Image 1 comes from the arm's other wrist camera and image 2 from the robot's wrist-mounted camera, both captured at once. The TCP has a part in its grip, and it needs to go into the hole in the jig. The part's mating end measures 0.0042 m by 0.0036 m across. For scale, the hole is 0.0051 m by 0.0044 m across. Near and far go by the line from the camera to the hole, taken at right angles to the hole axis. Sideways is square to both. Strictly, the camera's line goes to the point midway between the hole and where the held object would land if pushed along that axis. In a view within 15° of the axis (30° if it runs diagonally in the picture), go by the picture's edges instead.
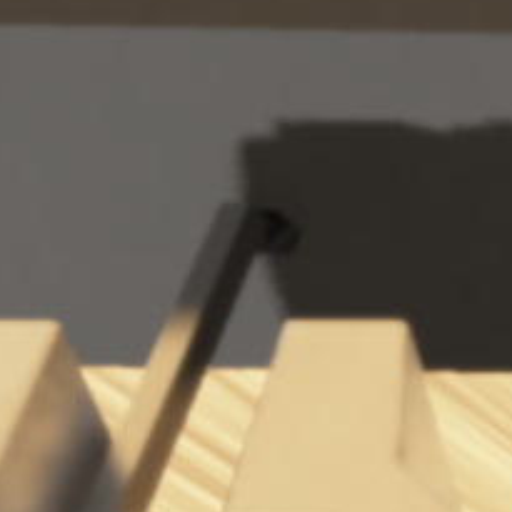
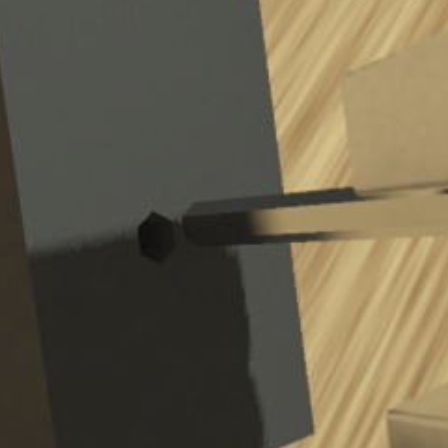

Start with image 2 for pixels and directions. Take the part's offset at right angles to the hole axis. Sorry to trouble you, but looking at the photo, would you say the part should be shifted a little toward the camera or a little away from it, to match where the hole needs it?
toward
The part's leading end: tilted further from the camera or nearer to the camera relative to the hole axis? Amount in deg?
nearer, 2°
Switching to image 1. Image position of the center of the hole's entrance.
[268, 232]
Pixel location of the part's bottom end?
[242, 220]
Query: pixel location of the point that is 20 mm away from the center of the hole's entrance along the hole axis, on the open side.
[198, 415]
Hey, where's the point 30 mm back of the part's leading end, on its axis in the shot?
[119, 502]
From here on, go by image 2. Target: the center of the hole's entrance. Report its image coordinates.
[156, 237]
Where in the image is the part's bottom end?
[194, 224]
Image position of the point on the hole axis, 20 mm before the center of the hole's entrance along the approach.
[336, 228]
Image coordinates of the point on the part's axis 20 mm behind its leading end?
[390, 210]
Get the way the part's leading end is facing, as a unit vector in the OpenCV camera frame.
[-0.58, 0.04, 0.81]
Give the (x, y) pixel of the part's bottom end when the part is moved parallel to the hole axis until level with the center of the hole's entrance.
[178, 225]
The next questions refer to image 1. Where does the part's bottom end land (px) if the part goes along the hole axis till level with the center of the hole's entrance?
[249, 201]
